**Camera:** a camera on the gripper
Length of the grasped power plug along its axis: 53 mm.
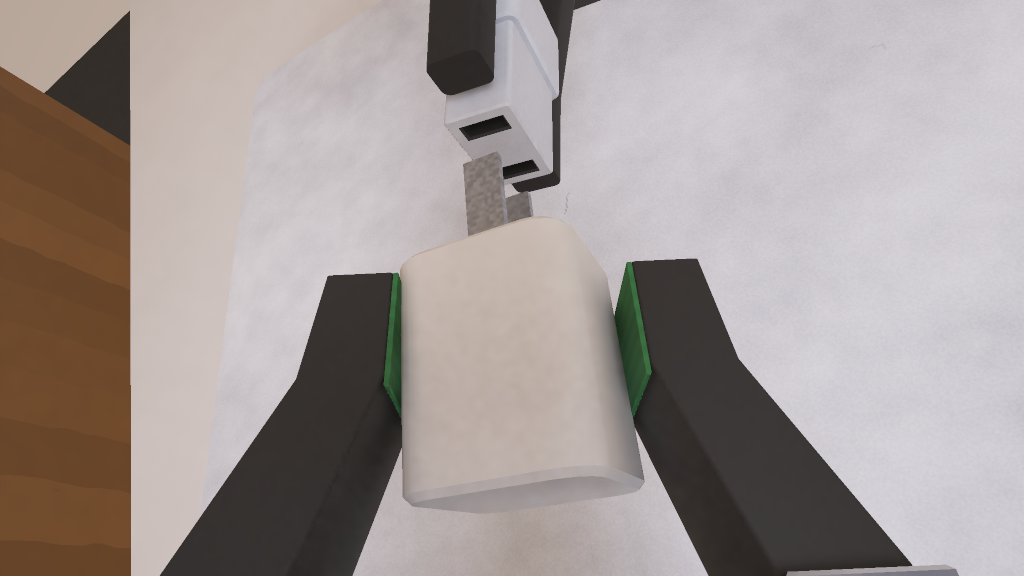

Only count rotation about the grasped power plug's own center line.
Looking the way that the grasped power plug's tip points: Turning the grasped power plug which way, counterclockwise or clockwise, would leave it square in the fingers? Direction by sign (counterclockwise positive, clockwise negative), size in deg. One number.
-23

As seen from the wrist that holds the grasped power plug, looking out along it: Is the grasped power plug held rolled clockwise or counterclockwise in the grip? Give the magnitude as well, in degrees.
counterclockwise, 23 deg
